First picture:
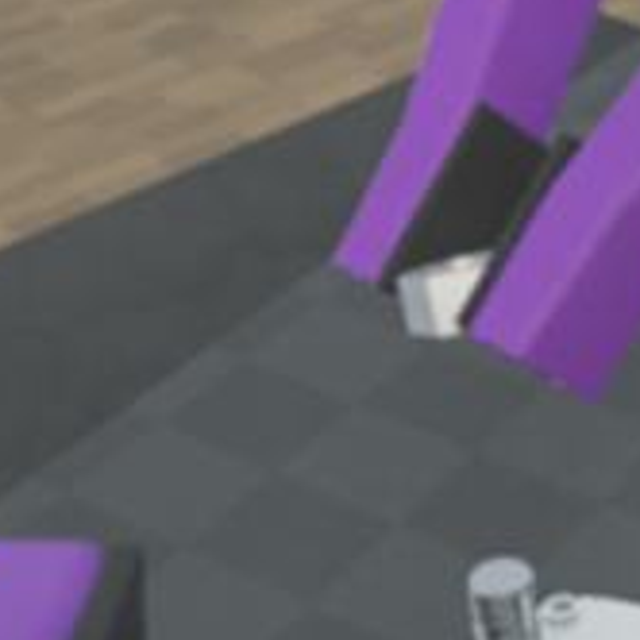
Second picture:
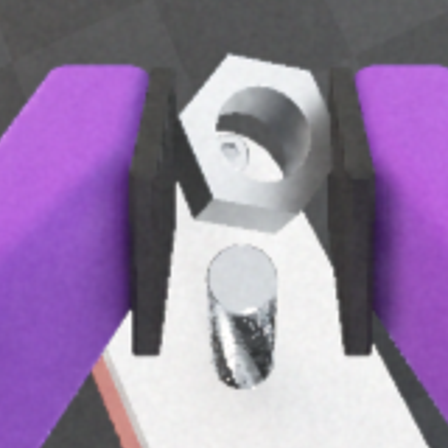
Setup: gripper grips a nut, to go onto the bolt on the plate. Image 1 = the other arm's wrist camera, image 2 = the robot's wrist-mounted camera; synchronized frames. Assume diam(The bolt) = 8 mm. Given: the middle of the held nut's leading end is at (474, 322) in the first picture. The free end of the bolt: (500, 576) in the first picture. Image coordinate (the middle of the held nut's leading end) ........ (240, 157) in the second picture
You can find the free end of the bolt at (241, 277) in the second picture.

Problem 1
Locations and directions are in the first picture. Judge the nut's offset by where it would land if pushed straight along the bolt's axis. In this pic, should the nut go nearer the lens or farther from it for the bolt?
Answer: Nearer
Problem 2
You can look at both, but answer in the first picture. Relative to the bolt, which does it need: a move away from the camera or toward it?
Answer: toward
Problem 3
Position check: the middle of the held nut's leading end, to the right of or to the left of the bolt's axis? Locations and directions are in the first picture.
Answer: Right
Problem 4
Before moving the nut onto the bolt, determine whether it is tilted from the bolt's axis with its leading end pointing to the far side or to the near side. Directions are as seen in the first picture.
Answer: Near side
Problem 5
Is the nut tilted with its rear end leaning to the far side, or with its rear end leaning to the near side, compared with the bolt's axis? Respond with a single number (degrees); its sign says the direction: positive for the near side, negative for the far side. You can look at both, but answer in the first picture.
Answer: -18
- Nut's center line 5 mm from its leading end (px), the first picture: (464, 279)
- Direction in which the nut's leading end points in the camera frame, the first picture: [0.21, 0.97, 0.13]
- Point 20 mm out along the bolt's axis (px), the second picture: (240, 204)
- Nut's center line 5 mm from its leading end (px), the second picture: (257, 139)
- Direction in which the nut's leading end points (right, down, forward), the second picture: [-0.30, 0.46, 0.83]
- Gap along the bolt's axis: 33.8 mm
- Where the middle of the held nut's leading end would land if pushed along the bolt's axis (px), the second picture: (242, 290)
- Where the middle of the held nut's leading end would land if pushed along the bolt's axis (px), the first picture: (509, 570)
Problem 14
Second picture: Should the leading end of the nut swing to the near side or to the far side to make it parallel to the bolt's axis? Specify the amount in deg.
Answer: 7° to the near side
